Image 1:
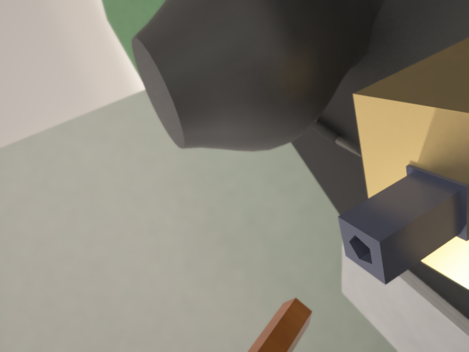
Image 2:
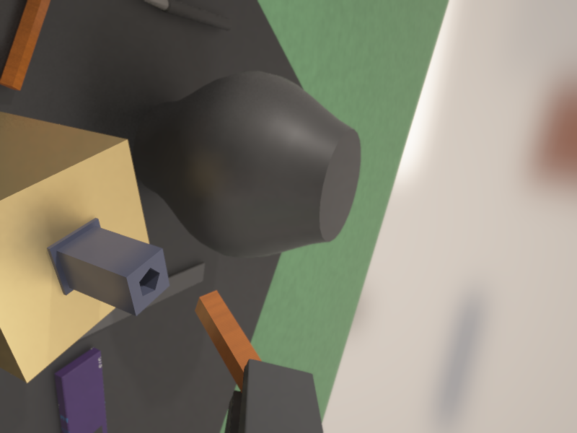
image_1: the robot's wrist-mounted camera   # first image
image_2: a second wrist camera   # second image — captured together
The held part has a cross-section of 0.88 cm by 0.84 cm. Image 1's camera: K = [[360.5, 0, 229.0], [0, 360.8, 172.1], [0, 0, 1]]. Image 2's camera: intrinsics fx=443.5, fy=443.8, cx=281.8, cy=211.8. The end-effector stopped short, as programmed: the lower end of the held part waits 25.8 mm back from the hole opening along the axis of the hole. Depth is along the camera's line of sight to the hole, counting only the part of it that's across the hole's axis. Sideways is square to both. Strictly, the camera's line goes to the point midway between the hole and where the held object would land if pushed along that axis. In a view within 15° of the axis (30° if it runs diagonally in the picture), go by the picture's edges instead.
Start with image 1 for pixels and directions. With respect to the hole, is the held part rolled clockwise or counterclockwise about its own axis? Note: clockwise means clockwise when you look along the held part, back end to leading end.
Clockwise
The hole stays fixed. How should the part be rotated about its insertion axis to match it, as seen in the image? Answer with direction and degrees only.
counterclockwise 15 degrees
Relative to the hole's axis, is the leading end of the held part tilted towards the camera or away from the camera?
Away
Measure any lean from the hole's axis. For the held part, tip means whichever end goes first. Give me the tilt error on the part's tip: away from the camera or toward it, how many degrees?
Away from the camera, 28°
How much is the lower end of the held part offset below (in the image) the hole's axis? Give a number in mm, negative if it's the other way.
5
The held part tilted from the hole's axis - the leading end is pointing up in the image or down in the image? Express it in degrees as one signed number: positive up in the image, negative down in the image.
16
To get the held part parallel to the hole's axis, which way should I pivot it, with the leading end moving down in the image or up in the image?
Down
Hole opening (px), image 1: (360, 249)
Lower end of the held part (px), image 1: (298, 311)
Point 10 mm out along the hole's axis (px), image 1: (334, 266)
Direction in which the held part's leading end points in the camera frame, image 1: [0.58, -0.37, 0.73]
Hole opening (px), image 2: (149, 281)
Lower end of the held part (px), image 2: (208, 301)
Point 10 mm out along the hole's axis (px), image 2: (173, 290)
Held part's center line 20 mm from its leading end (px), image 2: (240, 354)
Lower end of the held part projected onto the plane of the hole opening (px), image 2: (141, 276)
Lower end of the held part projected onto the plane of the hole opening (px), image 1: (369, 264)
